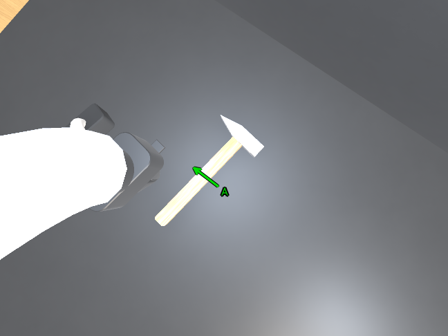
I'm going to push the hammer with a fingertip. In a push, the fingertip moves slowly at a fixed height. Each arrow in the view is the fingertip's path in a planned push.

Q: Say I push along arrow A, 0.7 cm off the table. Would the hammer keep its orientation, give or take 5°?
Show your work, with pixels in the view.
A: The push goes from (217, 186) to (194, 168).
In the view, it goes mostly left.
The center of mass is at (238, 142).
The push's line passes below the center of mass.
Pushing left, below the center of mass, turns it clockwise.
Answer: No
